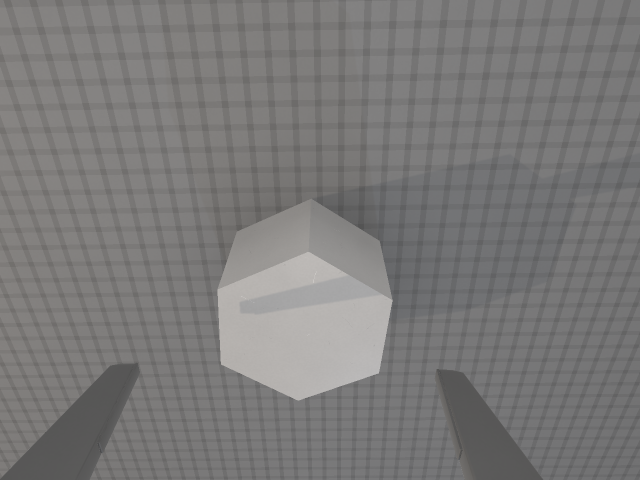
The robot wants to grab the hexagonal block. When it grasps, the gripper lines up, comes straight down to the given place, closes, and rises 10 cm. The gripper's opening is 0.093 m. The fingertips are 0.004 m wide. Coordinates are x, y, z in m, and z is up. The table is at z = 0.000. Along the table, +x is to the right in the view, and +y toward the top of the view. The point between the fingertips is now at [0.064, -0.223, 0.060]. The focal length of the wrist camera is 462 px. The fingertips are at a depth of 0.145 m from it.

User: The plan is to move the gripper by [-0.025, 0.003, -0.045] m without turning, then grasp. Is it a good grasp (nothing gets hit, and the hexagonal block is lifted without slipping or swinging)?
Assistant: No

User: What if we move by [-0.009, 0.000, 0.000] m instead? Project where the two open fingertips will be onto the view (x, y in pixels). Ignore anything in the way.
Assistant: [111, 366] and [406, 372]

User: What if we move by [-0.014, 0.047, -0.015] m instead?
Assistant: [79, 212] and [397, 219]

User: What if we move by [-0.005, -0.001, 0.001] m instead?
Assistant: [122, 371] and [419, 377]

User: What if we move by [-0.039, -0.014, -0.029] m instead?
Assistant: [70, 337] and [313, 342]

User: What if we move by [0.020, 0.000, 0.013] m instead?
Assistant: [194, 401] and [515, 407]

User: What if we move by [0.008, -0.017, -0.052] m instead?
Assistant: [206, 307] and [422, 312]
